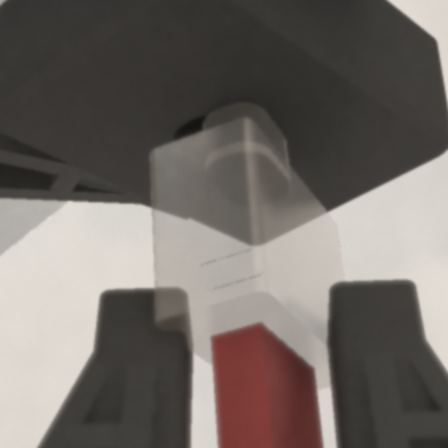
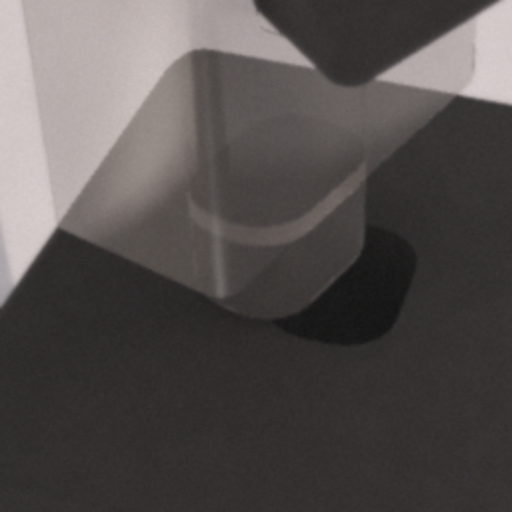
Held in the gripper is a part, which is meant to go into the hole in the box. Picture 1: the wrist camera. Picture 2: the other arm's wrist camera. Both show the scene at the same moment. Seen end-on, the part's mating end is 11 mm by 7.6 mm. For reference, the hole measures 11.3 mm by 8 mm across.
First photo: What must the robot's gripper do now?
Swing the part's back end 2° away from the camera, pivoting on its leading end. Turn it 18° counterclockwise, as seen from its back end. Shift the part 2.8 mm left and 2.6 mm away from the camera. Then guide it straight in.
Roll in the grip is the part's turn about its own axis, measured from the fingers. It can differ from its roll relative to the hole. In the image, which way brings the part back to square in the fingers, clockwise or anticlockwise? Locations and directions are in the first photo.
clockwise
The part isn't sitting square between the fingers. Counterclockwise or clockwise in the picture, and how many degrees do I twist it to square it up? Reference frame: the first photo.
Clockwise, 24°
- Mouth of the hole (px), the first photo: (220, 142)
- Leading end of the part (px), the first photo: (244, 131)
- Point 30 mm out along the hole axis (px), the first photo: (231, 380)
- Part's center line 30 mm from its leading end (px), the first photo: (266, 368)
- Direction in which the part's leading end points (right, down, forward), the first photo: [-0.09, -0.88, 0.47]
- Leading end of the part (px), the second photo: (281, 262)
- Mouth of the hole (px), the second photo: (342, 280)
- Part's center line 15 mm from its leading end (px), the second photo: (273, 43)
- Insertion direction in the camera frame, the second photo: [-0.02, 0.76, 0.65]
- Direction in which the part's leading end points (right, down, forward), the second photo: [0.02, 0.76, 0.65]
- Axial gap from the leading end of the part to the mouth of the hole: 0.4 mm
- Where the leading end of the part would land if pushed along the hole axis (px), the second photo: (281, 266)
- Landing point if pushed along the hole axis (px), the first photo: (244, 128)
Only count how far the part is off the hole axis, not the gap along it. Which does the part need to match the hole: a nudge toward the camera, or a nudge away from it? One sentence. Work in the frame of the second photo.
It needs a nudge toward the camera.
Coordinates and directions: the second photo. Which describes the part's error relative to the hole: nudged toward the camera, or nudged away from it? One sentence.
It's nudged away from the camera.
